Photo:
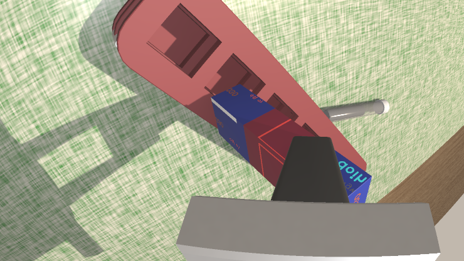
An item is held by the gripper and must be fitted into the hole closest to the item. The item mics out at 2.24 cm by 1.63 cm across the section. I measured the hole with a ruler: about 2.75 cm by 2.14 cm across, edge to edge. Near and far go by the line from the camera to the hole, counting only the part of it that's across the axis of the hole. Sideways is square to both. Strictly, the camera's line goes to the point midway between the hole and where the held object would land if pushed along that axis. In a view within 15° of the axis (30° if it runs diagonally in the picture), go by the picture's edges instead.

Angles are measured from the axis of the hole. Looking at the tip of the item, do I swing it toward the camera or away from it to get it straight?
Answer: Away
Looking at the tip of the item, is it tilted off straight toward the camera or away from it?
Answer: Toward
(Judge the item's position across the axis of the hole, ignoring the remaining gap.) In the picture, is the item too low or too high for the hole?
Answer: It's too low in the picture.
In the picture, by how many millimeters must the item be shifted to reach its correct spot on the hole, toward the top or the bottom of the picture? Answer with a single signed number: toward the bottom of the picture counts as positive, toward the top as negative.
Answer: -11 mm
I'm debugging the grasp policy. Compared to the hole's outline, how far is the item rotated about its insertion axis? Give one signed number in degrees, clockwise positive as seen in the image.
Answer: 34°
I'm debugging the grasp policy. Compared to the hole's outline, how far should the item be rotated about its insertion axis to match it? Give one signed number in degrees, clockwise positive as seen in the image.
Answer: -34°
